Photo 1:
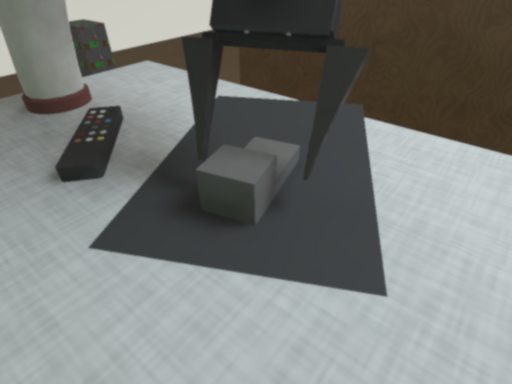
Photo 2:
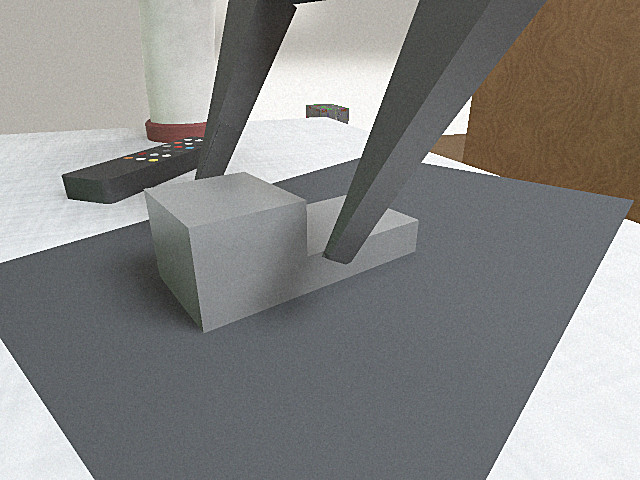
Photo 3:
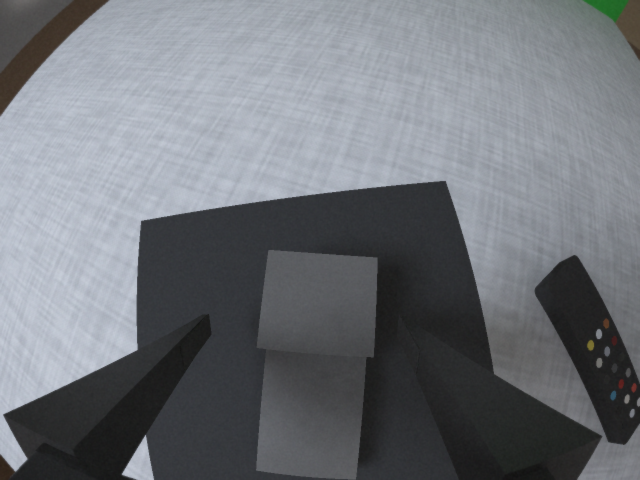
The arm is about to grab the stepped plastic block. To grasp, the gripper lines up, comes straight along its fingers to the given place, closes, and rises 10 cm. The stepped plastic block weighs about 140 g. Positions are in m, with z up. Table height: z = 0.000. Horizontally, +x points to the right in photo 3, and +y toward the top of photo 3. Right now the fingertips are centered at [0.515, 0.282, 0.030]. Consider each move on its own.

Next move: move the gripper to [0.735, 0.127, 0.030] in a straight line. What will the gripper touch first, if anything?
Nothing

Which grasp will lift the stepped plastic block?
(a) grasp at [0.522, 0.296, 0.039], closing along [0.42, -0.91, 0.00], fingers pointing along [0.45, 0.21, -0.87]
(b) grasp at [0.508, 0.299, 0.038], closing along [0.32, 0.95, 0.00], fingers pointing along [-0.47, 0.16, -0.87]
(b)

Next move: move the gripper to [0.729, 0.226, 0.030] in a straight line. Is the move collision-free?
No
